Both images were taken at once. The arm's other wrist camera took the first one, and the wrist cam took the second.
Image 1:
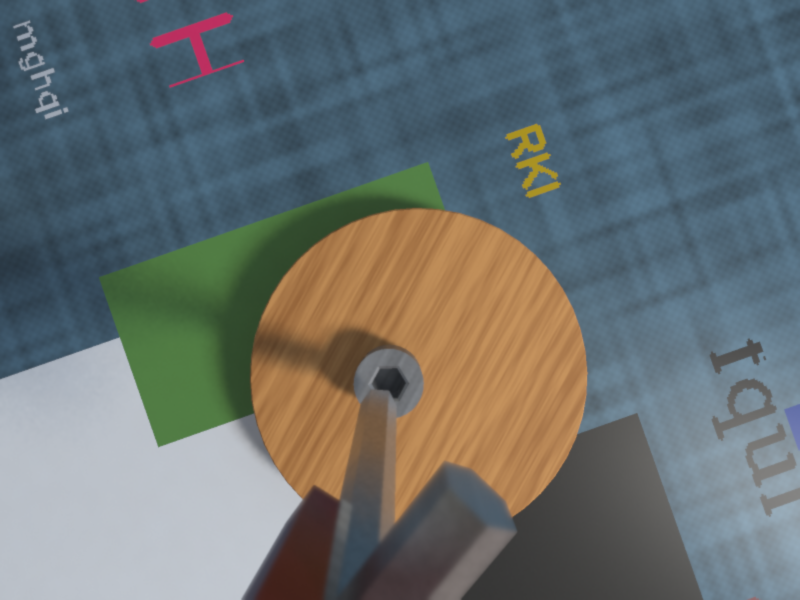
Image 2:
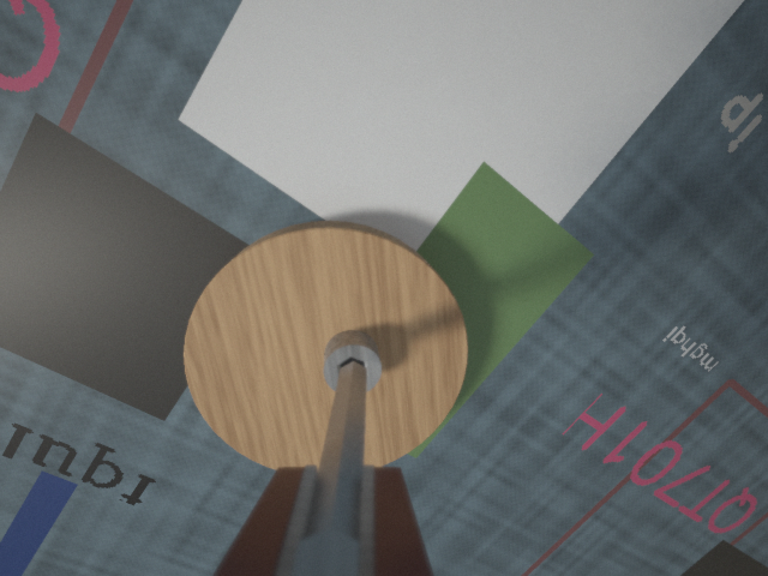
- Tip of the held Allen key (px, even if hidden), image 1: (378, 403)
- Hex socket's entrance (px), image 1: (388, 383)
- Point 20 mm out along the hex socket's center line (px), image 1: (386, 405)
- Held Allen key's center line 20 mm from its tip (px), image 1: (372, 454)
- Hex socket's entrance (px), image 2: (352, 371)
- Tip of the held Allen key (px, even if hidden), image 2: (353, 374)
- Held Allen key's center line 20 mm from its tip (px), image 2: (348, 417)
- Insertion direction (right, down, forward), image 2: [-0.10, -0.31, 0.94]
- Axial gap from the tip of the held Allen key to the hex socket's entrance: 7.2 mm
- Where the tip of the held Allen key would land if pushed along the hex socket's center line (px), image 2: (352, 359)
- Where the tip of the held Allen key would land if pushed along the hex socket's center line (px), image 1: (380, 396)

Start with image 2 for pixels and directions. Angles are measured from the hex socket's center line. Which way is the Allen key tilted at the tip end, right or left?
Right

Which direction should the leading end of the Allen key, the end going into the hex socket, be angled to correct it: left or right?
left

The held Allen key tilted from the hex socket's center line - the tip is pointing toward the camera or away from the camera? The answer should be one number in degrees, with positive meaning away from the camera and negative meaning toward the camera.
+9

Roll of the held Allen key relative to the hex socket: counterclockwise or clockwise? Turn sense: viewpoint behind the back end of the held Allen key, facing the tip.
Clockwise

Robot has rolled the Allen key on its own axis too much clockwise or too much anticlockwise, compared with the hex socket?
clockwise

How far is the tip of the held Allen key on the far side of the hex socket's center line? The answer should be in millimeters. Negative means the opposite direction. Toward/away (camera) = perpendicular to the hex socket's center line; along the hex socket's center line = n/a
-3.4

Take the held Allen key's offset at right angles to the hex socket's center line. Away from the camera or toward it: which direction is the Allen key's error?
Toward the camera.
